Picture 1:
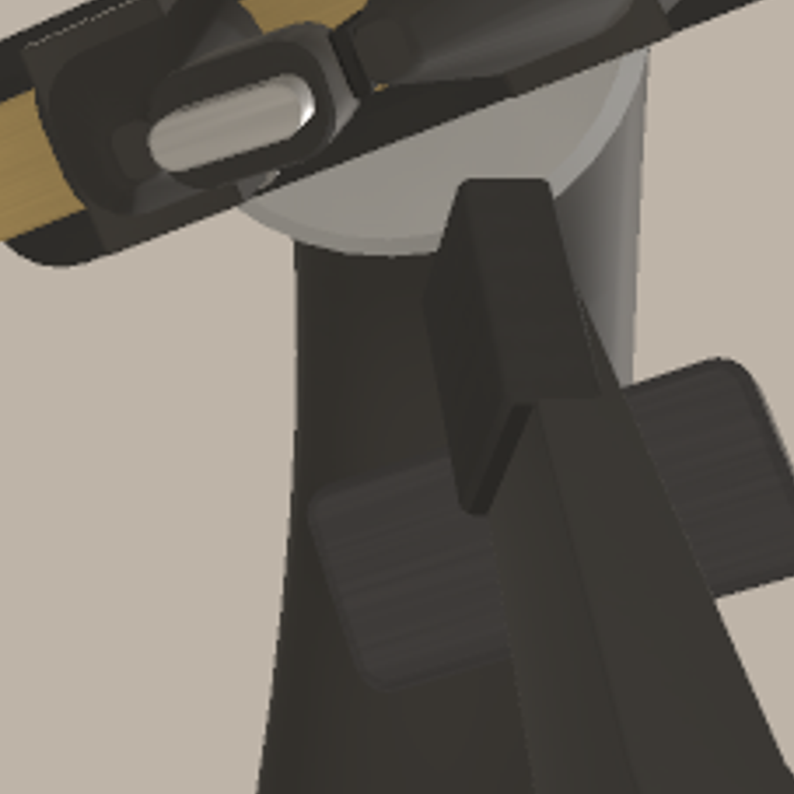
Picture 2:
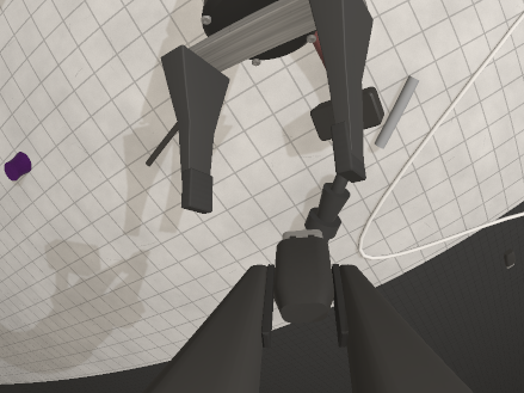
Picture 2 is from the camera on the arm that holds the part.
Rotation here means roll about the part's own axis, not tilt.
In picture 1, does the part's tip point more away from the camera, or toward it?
Toward
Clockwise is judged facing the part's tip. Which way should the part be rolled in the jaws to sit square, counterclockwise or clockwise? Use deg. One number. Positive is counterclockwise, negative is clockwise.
5
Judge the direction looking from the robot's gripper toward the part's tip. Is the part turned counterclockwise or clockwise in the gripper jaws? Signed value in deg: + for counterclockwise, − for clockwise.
5
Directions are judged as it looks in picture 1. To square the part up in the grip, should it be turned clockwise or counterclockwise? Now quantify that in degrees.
Counterclockwise, 5°
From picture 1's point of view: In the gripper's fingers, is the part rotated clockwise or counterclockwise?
Clockwise
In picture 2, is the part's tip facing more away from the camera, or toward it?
Away
